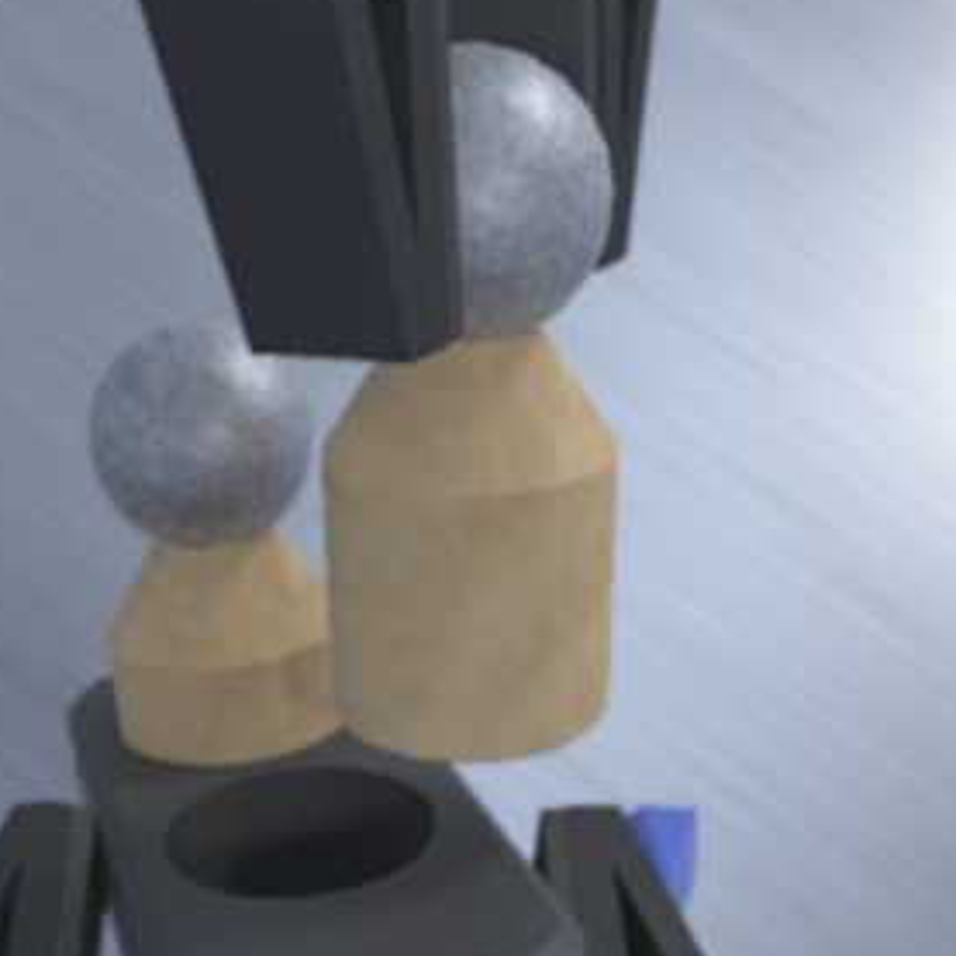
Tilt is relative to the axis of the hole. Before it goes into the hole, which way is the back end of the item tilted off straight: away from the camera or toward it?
The back end is tilted 2° toward the camera.
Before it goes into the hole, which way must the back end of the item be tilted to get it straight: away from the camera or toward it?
The back end must be tilted 2° away from the camera.
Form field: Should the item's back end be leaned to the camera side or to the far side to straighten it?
The back end should be leaned 2° to the far side.
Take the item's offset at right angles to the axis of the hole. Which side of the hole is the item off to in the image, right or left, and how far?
Right, 13.7 mm
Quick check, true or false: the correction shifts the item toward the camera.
True
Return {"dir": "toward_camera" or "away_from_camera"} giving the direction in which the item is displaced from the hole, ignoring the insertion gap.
{"dir": "away_from_camera"}
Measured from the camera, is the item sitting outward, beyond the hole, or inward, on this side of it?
Outward
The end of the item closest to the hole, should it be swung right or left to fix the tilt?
It should be swung right.
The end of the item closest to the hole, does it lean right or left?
It leans left.
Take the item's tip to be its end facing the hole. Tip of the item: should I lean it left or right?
Right.
